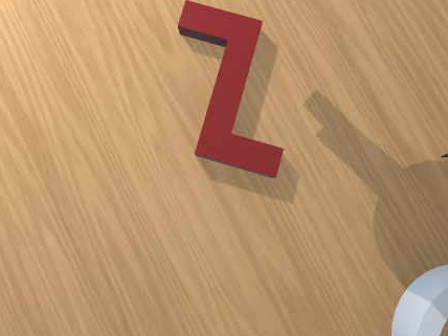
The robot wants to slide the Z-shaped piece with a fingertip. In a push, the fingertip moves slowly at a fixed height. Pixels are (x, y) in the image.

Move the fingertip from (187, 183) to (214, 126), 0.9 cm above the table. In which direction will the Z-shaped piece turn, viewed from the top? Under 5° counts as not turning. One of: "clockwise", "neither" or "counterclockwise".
neither
